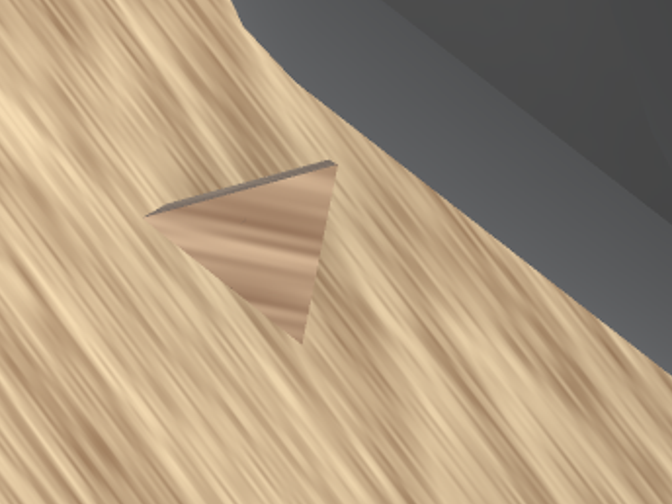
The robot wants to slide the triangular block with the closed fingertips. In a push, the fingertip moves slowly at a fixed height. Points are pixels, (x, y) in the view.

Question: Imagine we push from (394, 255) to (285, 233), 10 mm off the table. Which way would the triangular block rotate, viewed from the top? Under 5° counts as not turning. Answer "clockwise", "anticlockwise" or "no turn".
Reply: no turn
